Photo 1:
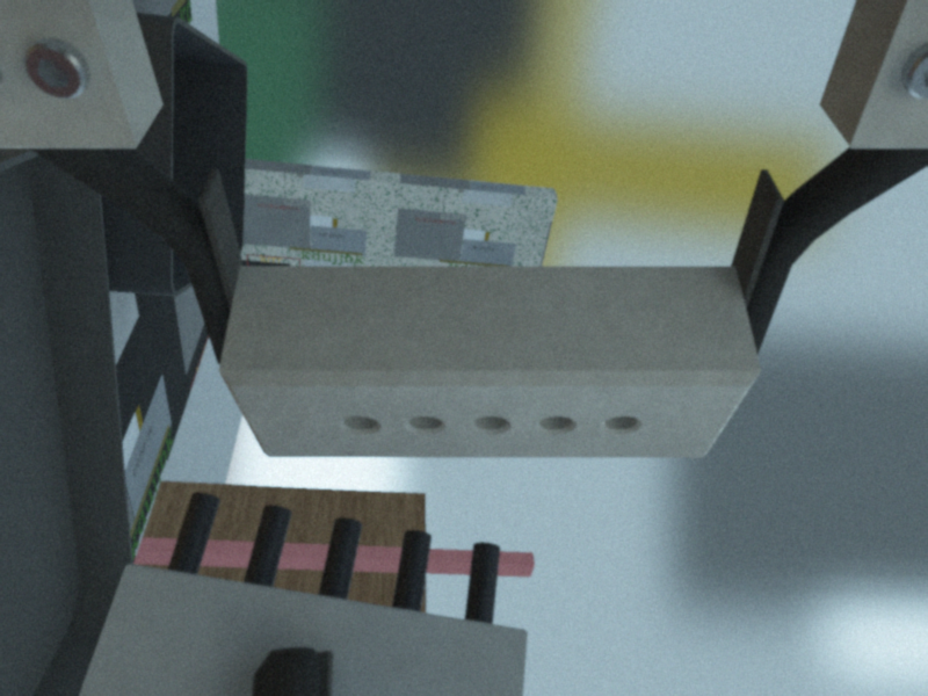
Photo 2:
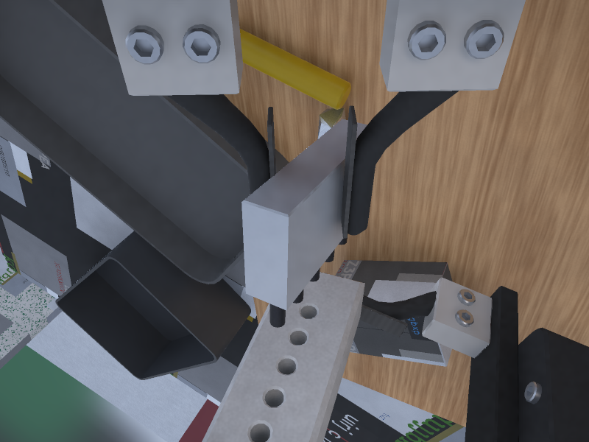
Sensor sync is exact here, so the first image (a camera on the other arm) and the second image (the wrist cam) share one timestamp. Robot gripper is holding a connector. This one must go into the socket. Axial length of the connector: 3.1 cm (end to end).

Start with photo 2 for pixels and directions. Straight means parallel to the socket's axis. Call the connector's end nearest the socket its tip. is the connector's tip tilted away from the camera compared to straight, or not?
no

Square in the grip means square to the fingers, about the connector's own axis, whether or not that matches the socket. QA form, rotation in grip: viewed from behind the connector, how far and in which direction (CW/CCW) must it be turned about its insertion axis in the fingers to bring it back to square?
29° CCW

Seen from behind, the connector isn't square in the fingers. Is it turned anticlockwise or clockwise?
clockwise

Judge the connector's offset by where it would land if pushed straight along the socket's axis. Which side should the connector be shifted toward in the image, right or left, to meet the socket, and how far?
Left, 5.7 mm

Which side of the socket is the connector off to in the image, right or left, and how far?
Right, 5.7 mm

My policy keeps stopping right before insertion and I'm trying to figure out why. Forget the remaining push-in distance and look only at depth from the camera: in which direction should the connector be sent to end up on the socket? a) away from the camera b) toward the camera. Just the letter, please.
b

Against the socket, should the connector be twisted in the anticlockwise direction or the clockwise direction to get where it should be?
anticlockwise

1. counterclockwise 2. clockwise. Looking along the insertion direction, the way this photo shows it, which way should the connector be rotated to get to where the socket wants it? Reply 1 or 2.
1
